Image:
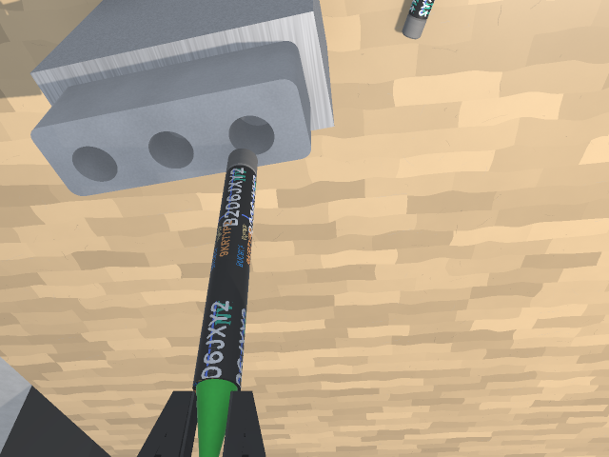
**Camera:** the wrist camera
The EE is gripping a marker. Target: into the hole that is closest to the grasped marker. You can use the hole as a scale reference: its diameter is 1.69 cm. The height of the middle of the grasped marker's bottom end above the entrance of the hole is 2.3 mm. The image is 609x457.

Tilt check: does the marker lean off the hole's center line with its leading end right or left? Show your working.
Leading end at (243, 159)
50 mm back along its center line: (231, 257)
If it were straight, that would be at (226, 256)
The difference has a component of 5.3 px right
At about 3.38 px/mm, that's 5.3 / 3.38 = 1.6 mm
Its tail end leans asin(1.6 / 50) = 2° that way, so its leading end points left
Final answer: left
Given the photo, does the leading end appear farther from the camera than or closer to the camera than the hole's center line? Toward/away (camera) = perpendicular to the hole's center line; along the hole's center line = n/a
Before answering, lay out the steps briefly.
Leading end at (243, 159), hole at (251, 136)
Gap along the axis ≈ 2.3 mm
Pushed straight in, it lands at (243, 155)
Its miss has a component of 20.7 px farther from the camera
Scale that way ≈ 2.22 px/mm
Offset = 20.7 / 2.22 = 9.3 mm
Final answer: farther
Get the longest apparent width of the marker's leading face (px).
24
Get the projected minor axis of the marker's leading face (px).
20
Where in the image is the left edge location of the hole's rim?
(228, 131)
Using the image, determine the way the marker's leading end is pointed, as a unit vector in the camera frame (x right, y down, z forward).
[-0.03, -0.70, 0.72]
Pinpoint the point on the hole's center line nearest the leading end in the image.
(251, 139)
